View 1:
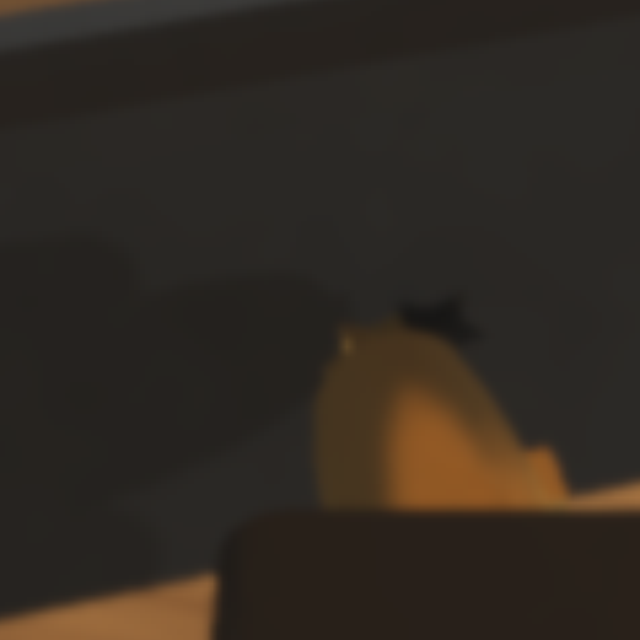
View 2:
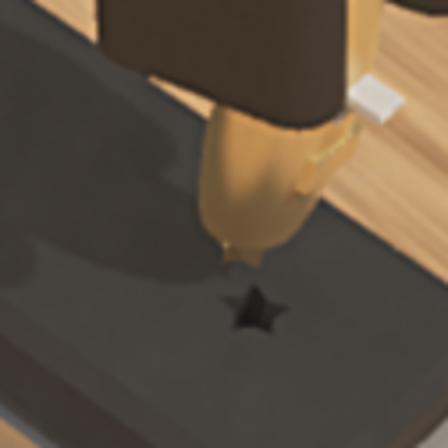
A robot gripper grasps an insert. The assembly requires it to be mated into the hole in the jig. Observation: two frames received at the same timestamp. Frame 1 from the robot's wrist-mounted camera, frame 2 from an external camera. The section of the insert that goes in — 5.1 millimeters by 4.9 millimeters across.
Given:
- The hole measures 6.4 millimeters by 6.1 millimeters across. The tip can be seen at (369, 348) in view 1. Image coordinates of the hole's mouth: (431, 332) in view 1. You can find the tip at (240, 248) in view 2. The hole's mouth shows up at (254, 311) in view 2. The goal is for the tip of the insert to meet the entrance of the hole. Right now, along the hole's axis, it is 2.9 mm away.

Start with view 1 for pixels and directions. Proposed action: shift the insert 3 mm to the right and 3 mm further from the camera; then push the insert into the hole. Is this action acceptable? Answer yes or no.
Yes. It's already straight, so go ahead.
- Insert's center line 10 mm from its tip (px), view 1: (417, 474)
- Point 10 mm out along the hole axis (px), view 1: (482, 456)
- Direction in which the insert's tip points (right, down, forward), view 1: [-0.27, -0.54, 0.80]
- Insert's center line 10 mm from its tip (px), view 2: (265, 167)
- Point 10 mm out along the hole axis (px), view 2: (280, 233)
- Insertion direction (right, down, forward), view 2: [-0.17, 0.63, 0.76]
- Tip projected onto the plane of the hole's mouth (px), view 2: (233, 270)
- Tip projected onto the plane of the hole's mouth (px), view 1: (356, 313)

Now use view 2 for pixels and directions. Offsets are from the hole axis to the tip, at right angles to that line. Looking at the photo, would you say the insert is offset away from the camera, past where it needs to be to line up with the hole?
Yes
